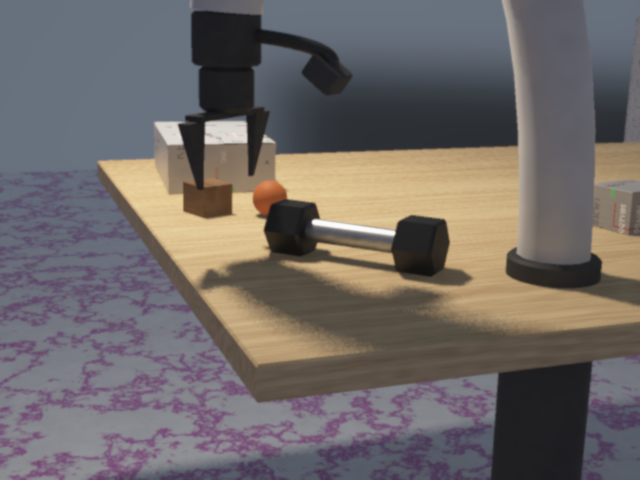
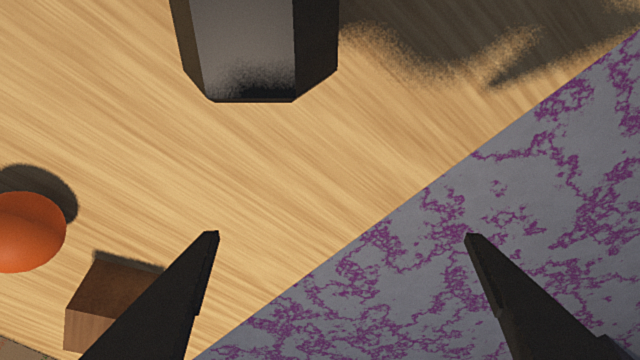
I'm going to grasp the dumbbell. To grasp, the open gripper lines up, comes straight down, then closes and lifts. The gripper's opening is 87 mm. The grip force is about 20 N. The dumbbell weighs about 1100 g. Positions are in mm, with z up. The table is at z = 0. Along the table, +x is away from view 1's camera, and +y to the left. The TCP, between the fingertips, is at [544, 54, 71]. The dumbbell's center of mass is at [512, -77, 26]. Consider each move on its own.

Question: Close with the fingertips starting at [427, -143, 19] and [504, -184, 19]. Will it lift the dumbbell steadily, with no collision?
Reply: No.

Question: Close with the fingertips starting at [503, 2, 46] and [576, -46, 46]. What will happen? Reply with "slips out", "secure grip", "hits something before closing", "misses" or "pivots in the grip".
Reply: slips out

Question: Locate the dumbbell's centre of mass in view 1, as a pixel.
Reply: [354, 236]

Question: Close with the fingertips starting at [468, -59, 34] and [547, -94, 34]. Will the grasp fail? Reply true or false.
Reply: true

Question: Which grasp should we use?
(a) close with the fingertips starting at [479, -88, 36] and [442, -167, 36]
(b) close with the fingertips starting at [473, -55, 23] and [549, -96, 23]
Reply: (b)

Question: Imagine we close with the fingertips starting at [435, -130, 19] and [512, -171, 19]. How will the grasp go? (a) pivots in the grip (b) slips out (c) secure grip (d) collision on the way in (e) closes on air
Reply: a

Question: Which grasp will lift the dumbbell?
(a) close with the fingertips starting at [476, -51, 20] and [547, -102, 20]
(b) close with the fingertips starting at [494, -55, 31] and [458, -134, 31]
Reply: (a)

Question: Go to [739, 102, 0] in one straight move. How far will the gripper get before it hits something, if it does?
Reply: About 138 mm
